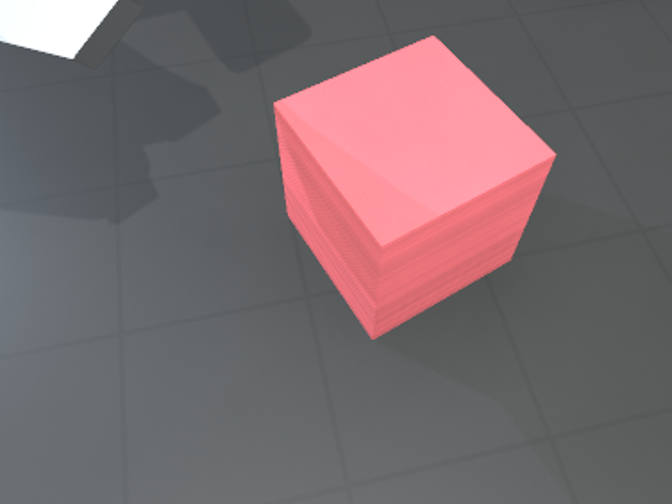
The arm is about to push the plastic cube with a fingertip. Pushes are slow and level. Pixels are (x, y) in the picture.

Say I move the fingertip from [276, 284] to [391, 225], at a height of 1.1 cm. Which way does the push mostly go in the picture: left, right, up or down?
right

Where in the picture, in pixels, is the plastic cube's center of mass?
[402, 188]

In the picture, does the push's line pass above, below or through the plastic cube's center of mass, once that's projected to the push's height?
Through it

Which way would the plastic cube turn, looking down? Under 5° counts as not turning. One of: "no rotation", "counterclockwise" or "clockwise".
no rotation
